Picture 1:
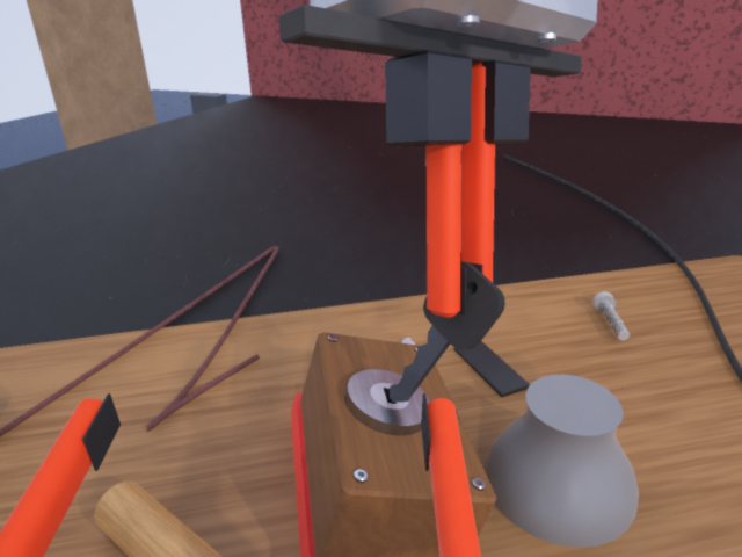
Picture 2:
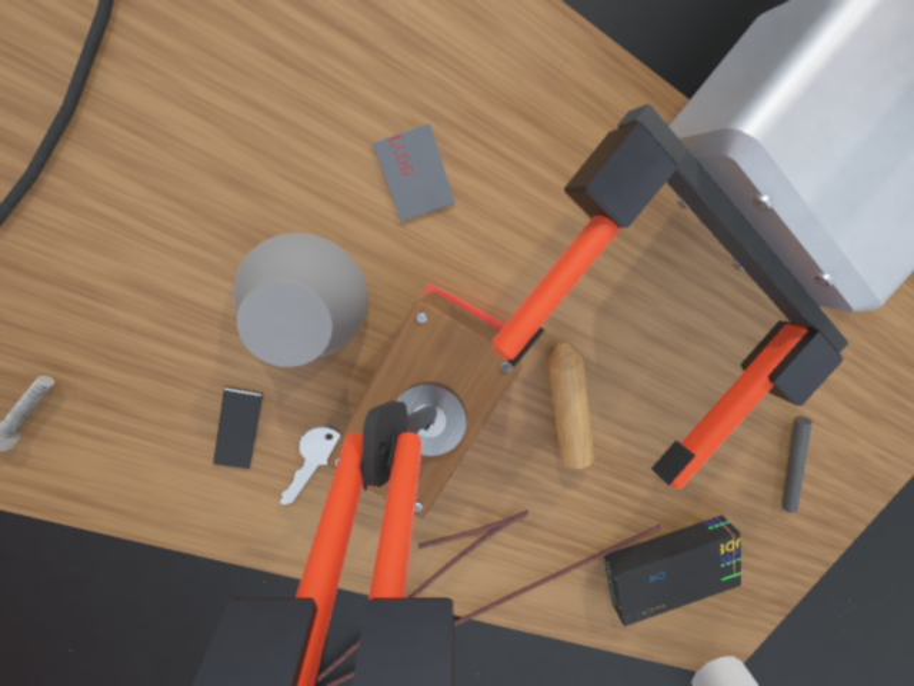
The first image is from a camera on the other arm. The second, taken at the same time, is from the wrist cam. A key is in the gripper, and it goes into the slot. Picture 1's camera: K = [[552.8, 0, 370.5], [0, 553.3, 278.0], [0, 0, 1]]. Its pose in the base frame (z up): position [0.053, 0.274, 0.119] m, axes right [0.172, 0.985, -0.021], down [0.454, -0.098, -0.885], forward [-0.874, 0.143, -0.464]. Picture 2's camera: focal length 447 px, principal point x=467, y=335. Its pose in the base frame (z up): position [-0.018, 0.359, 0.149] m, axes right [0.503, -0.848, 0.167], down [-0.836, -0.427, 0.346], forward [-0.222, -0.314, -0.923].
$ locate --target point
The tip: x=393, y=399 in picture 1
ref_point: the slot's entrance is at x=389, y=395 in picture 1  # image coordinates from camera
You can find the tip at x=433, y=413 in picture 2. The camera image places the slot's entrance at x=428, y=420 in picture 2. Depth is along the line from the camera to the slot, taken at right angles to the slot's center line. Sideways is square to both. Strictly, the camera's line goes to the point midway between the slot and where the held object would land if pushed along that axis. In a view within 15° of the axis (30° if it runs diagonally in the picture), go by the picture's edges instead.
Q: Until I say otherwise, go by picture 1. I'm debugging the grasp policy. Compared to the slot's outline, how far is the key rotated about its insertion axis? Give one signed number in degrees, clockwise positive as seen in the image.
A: -30°
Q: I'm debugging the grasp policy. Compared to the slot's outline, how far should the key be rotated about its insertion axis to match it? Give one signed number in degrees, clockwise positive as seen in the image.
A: 30°
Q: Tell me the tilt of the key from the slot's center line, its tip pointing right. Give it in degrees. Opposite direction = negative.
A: -14
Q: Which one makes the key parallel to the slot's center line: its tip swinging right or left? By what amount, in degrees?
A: Right, 14 degrees
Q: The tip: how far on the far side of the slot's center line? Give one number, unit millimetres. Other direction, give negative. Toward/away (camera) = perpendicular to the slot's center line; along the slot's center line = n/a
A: -4.1
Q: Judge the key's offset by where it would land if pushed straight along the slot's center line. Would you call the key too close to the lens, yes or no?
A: Yes
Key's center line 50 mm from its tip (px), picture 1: x=479, y=281
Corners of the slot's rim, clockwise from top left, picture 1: x=382, y=387, x=391, y=388, x=396, y=404, x=387, y=403
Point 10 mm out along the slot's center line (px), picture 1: x=397, y=372
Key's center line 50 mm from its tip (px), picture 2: x=371, y=450
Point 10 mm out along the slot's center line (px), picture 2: x=424, y=431
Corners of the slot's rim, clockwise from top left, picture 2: x=430, y=410, x=437, y=414, x=426, y=431, x=419, y=427
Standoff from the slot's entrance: 2.1 mm
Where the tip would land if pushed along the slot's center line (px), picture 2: x=434, y=411
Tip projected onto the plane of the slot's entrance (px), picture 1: x=392, y=404
